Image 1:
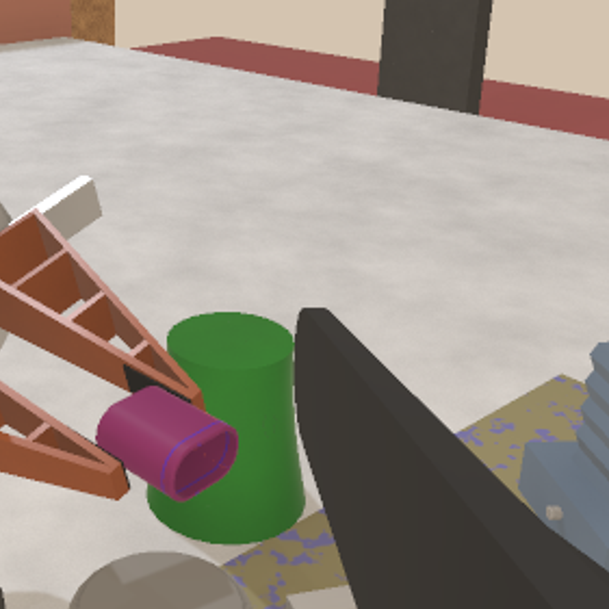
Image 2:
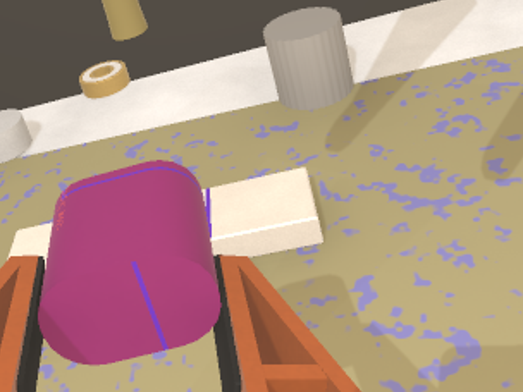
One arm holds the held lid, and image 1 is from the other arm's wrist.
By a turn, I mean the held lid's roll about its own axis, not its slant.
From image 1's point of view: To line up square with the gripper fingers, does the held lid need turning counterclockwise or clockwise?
counterclockwise
